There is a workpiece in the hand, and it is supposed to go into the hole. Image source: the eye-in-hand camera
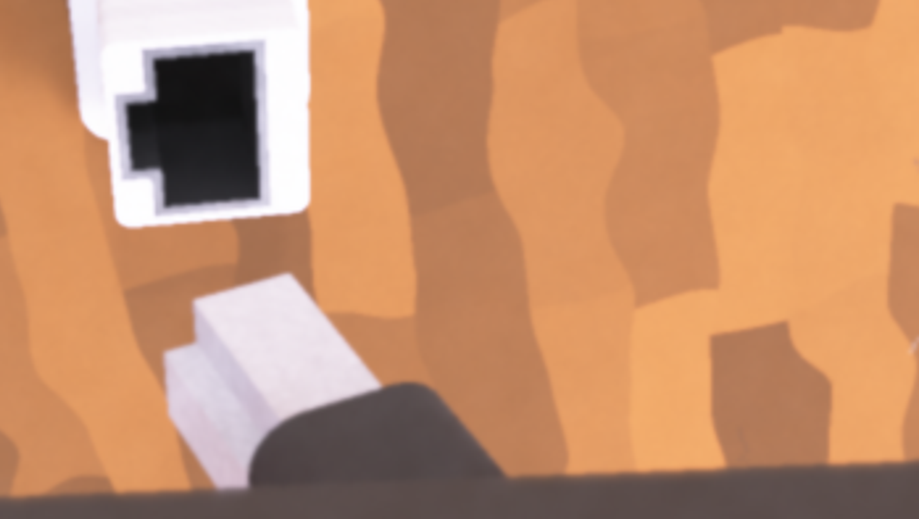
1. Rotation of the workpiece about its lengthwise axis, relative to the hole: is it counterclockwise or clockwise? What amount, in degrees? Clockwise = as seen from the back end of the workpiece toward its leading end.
0°
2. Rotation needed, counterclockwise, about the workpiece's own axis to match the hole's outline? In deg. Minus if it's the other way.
0
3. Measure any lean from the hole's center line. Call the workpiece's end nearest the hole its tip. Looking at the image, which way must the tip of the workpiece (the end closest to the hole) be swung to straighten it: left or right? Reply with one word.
right
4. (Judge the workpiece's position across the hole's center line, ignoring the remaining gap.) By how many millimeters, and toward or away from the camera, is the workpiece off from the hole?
4 mm away from the camera.
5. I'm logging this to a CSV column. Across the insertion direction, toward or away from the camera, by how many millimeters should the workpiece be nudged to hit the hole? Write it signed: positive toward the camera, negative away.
4
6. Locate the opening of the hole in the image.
(208, 130)
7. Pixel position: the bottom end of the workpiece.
(243, 359)
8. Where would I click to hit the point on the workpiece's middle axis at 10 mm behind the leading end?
(308, 446)
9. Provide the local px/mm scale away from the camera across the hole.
12.2
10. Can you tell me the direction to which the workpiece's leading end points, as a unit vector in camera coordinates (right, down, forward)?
[-0.40, -0.60, 0.69]
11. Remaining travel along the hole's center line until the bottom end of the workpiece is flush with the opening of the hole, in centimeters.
2.3 cm
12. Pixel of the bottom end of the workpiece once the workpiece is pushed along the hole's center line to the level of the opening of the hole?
(211, 174)
